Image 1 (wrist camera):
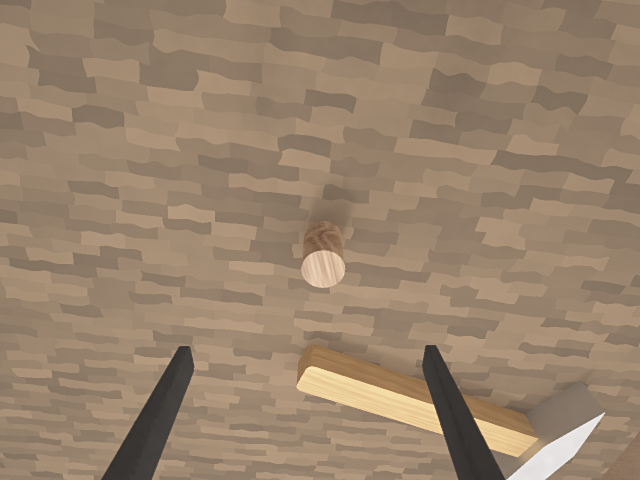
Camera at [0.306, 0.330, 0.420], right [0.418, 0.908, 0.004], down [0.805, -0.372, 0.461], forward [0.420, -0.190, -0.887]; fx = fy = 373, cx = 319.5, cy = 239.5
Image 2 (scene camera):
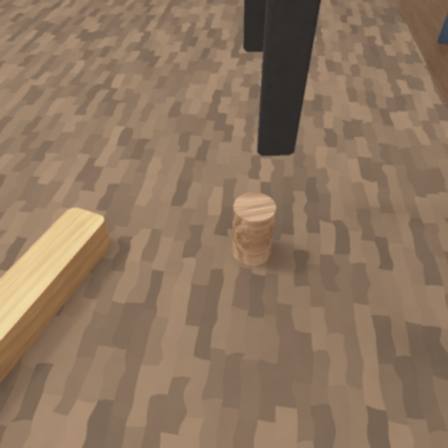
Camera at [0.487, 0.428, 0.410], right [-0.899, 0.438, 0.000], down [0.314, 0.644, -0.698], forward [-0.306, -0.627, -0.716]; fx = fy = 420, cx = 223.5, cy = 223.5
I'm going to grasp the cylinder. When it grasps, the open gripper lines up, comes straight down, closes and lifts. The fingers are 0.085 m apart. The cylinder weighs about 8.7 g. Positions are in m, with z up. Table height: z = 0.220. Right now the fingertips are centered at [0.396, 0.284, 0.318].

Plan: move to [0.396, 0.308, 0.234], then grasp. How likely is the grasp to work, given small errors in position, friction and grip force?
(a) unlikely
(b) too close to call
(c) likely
b

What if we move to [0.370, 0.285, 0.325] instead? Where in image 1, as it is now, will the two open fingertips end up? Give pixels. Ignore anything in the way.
[142, 314] and [406, 313]

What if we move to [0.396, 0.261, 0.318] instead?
[142, 375] and [367, 374]

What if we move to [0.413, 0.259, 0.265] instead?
[200, 318] and [362, 317]

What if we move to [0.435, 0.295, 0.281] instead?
[278, 346] and [450, 345]
